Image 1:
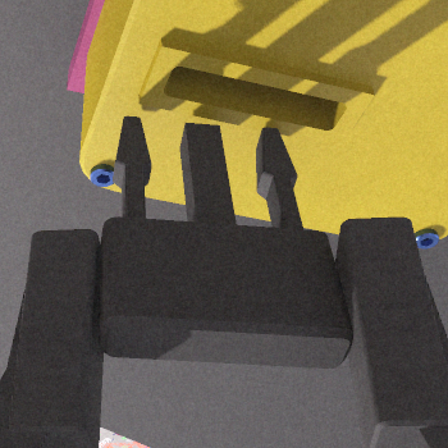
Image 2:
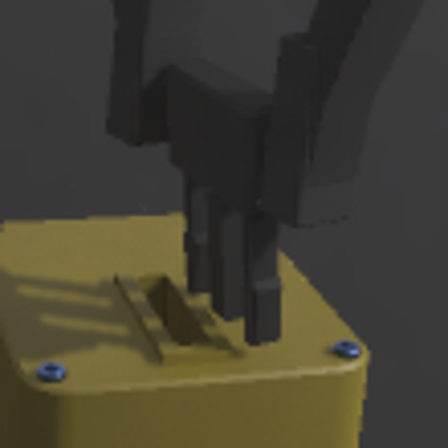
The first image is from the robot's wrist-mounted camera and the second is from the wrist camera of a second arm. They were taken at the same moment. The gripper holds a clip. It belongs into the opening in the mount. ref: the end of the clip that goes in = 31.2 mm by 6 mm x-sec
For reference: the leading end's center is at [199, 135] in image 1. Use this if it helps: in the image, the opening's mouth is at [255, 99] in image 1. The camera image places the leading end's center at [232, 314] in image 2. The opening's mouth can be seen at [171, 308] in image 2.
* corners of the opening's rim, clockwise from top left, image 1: [174, 64], [349, 104], [331, 131], [161, 94]
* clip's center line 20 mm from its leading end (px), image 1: [210, 214]
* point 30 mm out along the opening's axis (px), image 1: [275, 236]
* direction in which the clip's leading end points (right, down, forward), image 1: [-0.02, -0.64, 0.76]
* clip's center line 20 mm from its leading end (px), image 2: [229, 216]
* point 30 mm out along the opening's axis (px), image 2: [180, 160]
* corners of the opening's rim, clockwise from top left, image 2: [133, 276], [167, 274], [213, 343], [176, 346]
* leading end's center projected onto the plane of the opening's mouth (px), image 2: [231, 320]
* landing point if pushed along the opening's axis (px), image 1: [198, 130]
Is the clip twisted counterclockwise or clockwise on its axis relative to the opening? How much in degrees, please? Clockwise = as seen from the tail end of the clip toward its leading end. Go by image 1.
9 degrees counterclockwise
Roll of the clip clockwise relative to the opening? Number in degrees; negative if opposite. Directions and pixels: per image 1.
-9
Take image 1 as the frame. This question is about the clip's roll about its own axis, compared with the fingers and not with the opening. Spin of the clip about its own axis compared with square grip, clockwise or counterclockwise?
clockwise
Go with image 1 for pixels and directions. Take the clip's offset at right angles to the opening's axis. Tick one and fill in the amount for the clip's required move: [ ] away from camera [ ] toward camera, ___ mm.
Toward camera, 6.0 mm
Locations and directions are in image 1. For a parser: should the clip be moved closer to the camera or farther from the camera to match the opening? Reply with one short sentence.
It should be moved closer to the camera.
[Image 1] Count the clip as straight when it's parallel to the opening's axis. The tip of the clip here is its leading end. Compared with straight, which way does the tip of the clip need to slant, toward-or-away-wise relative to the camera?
Toward the camera
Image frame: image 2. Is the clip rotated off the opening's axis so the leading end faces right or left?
right
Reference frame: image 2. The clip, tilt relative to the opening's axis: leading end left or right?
right
